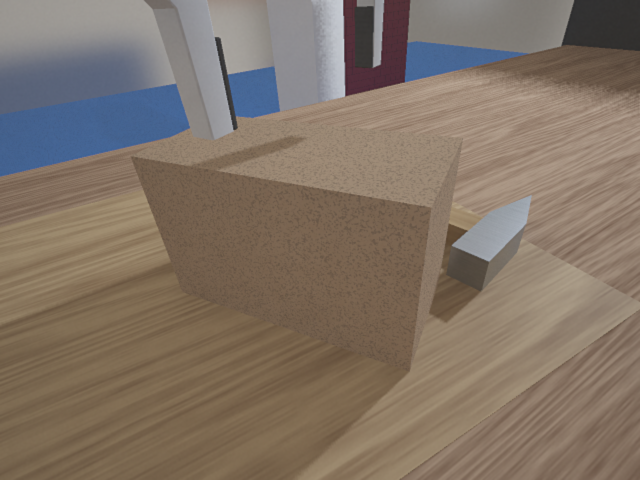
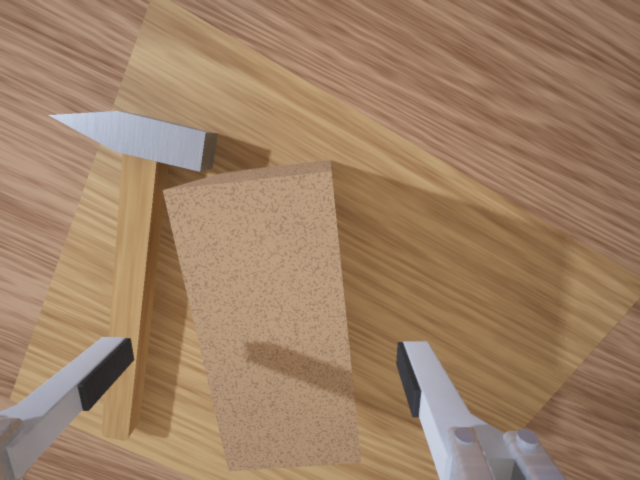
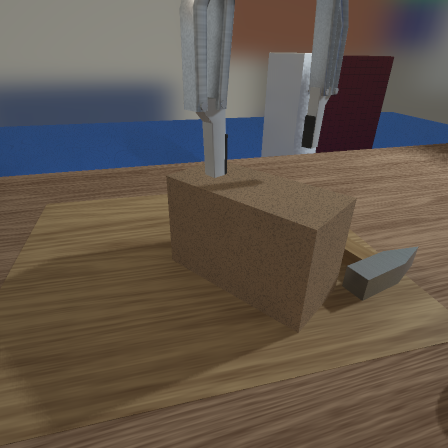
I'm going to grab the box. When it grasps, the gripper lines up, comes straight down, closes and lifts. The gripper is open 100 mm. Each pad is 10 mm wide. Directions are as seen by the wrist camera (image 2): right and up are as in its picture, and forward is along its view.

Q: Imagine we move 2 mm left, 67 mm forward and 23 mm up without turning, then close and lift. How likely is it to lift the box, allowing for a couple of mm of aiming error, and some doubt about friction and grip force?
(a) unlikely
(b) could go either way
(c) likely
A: c

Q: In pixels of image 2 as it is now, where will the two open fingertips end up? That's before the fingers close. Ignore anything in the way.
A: (193, 272) and (367, 274)

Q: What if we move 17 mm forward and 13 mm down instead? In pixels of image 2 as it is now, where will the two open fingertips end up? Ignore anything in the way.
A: (154, 365) and (387, 369)

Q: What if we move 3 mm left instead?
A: (125, 348) and (388, 352)

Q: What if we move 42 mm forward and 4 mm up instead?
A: (178, 315) and (377, 317)

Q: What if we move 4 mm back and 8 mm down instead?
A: (128, 373) and (398, 377)

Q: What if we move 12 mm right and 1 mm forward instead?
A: (165, 347) and (427, 351)

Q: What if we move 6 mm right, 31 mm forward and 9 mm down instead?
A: (182, 347) and (395, 350)

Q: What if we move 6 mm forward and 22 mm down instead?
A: (142, 397) and (394, 402)
